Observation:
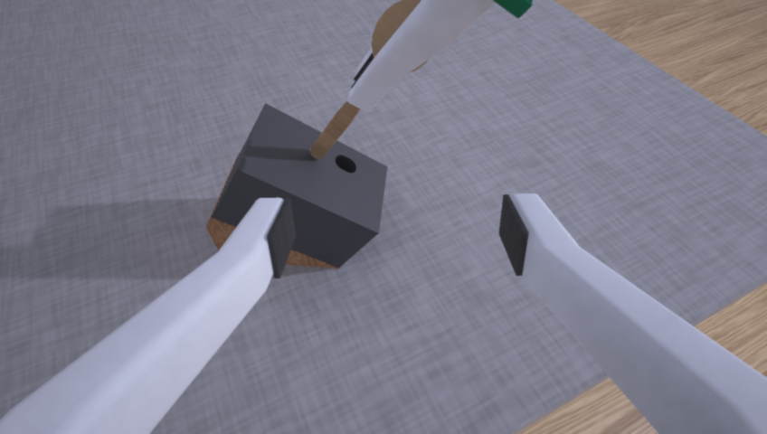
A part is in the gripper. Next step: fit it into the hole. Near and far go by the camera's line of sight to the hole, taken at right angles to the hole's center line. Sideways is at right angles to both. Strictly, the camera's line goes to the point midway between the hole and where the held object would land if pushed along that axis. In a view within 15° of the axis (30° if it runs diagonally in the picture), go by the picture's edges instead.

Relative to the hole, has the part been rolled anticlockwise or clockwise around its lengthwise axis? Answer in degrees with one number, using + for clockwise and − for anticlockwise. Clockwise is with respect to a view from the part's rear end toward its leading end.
15
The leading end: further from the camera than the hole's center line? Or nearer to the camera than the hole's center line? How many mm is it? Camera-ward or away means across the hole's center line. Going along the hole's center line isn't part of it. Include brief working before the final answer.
Leading end at x=315, y=155, hole at x=345, y=163
Gap along the axis ≈ 0.5 mm
Pushed straight in, it lands at x=314, y=155
Its miss has a component of 12.6 px nearer to the camera
Scale that way ≈ 1.04 px/mm
Offset = 12.6 / 1.04 = 12.1 mm
So: nearer, 12.1 mm
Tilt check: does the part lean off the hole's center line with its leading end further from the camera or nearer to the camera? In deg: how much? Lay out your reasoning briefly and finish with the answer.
Leading end at x=315, y=155
50 mm back along its center line: x=347, y=113
If it were straight, that would be at x=352, y=103
The difference has a component of 9.5 px nearer to the camera
At about 1.08 px/mm, that's 9.5 / 1.08 = 8.8 mm
Its rear end leans asin(8.8 / 50) = 10° that way, so its leading end points further from the camera
So: further, 10°
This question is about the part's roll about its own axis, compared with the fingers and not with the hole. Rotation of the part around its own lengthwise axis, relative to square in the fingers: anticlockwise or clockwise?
clockwise
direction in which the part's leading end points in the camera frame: [-0.48, 0.35, 0.80]
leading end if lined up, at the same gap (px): x=346, y=163
